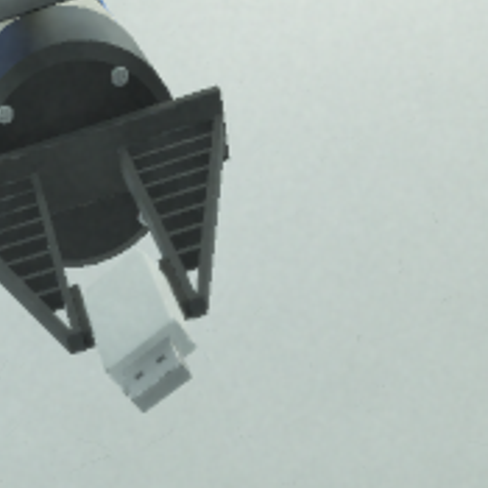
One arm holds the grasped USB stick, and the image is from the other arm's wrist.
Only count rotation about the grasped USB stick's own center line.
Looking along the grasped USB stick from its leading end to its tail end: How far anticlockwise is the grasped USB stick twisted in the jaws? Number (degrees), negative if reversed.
25

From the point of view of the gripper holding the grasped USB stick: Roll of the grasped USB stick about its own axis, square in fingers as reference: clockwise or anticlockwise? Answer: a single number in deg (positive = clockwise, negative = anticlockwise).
25
